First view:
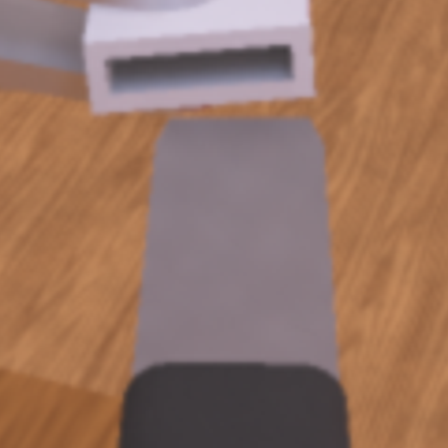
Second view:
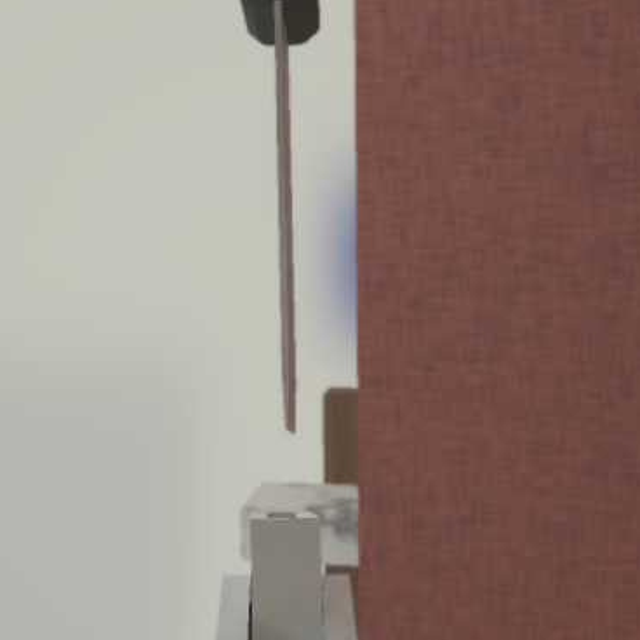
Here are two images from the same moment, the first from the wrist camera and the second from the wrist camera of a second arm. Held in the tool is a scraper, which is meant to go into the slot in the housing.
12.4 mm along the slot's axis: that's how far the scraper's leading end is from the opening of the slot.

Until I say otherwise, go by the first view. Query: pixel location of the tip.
(239, 119)

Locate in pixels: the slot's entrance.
(199, 69)

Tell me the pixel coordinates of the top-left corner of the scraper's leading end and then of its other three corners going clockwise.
(171, 116), (308, 117), (308, 121), (171, 120)

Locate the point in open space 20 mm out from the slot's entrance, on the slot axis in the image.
(195, 136)

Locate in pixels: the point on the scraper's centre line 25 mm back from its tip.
(238, 212)

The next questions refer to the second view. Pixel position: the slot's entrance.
(282, 515)

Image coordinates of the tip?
(290, 431)

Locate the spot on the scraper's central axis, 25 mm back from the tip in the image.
(287, 271)

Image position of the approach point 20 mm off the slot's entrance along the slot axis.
(280, 379)

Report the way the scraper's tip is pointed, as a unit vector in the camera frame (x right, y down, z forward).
[0.02, 0.99, -0.15]

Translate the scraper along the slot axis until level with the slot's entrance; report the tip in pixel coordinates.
(292, 513)

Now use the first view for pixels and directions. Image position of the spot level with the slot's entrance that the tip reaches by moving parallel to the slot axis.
(240, 78)

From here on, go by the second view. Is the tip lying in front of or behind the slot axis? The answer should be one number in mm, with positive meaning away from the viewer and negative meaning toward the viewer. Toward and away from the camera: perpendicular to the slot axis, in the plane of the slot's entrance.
4.9

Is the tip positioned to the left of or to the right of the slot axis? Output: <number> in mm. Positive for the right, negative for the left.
1.4

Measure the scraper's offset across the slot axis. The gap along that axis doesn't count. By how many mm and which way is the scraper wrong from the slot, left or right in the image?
1.4 mm right

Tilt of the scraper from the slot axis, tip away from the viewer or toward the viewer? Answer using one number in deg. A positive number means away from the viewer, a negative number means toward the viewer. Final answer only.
0.0
